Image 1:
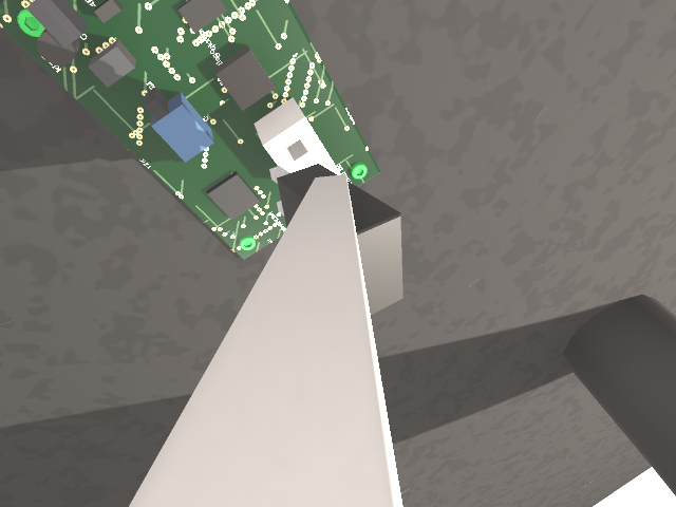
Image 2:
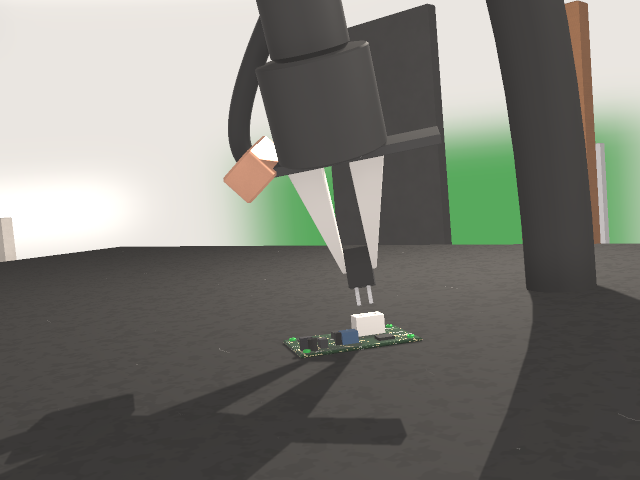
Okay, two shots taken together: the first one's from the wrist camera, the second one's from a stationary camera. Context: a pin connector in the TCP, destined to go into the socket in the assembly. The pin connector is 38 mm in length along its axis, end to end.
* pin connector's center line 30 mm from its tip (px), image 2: (358, 259)

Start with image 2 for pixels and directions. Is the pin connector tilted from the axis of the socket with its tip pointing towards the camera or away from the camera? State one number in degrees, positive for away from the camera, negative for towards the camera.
-15.5

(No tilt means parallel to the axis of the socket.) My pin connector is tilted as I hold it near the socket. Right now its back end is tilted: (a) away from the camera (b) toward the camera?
a
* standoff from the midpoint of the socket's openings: 0.0080 m
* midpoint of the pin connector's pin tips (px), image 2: (365, 304)
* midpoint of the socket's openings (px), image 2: (367, 314)
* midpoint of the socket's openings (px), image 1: (306, 163)
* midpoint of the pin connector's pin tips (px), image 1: (279, 189)
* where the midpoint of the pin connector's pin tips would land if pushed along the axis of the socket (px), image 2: (366, 316)

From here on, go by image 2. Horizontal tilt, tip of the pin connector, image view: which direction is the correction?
Left

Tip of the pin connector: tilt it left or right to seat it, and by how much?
Left by 4.7°
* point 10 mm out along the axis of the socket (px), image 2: (365, 299)
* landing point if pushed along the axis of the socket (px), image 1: (272, 171)
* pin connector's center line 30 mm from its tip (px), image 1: (354, 248)

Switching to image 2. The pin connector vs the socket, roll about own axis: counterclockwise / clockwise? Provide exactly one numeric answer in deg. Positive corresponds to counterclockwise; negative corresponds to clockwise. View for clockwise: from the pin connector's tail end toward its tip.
-24.3

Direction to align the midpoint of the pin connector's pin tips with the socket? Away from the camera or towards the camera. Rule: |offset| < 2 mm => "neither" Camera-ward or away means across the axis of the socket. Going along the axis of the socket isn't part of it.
away

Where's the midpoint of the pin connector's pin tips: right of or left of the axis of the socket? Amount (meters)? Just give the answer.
left, 0.0006 m

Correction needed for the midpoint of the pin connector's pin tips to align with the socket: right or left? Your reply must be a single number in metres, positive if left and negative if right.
-0.0006
